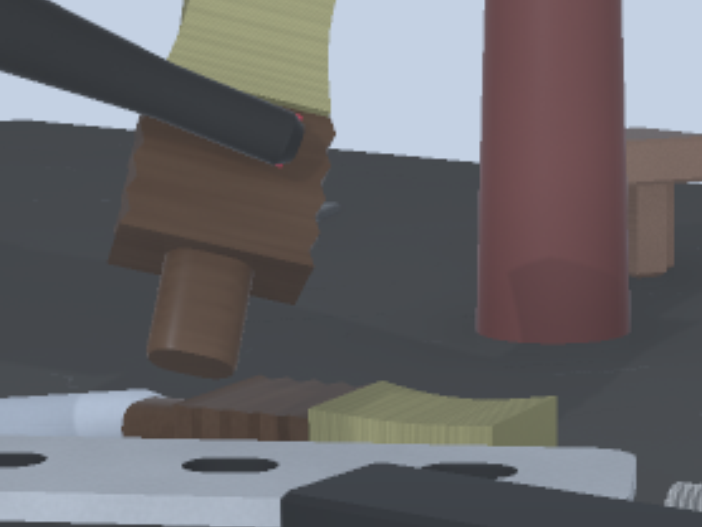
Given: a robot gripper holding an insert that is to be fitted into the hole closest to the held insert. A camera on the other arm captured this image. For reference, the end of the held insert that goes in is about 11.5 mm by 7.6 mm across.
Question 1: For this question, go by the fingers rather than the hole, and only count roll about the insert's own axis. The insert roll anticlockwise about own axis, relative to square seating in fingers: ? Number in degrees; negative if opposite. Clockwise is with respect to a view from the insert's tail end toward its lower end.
-7.2
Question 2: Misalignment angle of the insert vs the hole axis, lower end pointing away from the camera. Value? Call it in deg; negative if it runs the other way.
-33.1
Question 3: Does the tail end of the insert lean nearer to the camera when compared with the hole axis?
No
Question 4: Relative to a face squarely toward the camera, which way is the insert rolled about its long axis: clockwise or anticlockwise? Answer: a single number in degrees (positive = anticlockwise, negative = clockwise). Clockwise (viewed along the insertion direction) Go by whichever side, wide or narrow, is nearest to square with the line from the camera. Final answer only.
+4.9
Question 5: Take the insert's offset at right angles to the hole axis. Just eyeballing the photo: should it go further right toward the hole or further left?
It should go further right.
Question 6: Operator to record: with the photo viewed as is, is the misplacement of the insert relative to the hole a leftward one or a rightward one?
Leftward
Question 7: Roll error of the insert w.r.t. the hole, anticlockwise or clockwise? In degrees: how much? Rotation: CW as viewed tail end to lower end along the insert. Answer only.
Anticlockwise, 20.4°
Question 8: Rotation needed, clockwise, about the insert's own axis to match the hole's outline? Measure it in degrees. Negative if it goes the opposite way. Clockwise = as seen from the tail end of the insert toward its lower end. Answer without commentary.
+20.4
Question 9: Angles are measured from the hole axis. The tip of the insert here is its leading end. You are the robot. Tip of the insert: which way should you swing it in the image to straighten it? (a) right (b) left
a
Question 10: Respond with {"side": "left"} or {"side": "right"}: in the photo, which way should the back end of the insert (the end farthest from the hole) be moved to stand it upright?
{"side": "left"}
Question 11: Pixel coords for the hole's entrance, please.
[230, 465]
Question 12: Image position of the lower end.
[190, 364]
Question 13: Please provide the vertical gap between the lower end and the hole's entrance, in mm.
13.6 mm
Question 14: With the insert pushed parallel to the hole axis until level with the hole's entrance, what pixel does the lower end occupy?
[193, 470]
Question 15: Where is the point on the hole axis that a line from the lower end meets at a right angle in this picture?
[227, 359]
